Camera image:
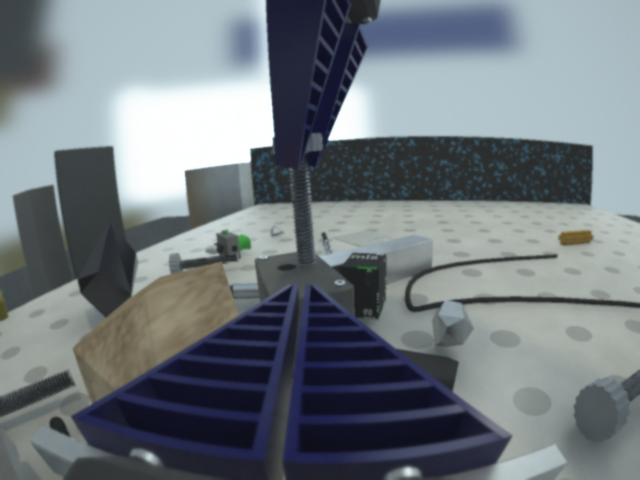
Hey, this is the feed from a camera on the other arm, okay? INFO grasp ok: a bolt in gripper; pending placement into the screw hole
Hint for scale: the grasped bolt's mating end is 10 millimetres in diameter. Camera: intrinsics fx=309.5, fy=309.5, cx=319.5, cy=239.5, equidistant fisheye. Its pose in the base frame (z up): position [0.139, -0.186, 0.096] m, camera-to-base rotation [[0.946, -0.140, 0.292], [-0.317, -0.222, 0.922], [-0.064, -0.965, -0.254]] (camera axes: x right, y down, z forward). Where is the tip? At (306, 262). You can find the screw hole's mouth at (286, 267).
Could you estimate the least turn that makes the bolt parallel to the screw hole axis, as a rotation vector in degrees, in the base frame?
[-3, 1, 0]
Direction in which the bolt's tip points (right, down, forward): [0.06, 0.95, 0.31]
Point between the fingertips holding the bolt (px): (298, 166)
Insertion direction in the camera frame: [0.06, 0.97, 0.25]

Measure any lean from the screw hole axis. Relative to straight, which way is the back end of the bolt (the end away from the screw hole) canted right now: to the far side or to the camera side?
Camera side

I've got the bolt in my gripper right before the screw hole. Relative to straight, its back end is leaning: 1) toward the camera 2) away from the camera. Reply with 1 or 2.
1
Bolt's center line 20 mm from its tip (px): (303, 225)

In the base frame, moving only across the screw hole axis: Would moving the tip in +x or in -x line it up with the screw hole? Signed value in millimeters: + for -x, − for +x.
+9.9
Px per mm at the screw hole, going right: 1.9
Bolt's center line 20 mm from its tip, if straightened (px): (303, 225)
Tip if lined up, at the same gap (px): (286, 262)
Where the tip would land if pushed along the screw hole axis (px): (307, 266)
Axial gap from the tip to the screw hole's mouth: 2.5 mm
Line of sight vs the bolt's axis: 68°
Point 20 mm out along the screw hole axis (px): (283, 230)
